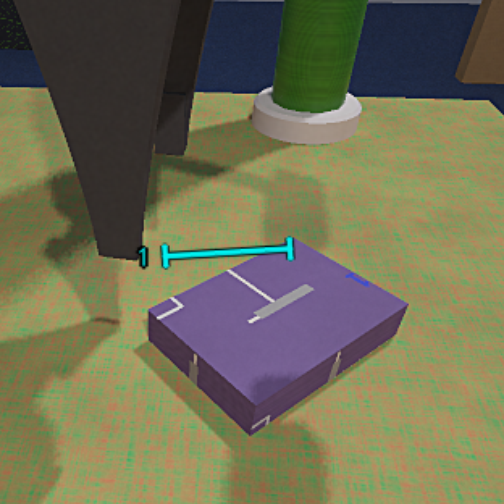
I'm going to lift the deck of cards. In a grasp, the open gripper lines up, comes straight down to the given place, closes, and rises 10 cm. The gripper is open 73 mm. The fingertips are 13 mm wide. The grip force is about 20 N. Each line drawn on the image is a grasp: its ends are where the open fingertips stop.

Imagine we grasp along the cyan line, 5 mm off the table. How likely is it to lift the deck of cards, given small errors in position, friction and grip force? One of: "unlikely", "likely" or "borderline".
unlikely
